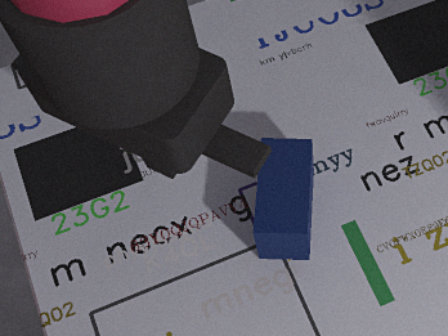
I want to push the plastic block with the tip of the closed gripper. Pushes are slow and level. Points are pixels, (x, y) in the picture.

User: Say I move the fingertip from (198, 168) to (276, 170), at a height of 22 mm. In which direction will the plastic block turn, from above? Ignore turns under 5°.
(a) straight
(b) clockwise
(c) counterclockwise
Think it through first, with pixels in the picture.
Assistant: In the picture, it goes mostly right.
The center of mass is at (285, 199).
The push's line passes above the center of mass.
Pushing right, above the center of mass, turns it clockwise.
Answer: b
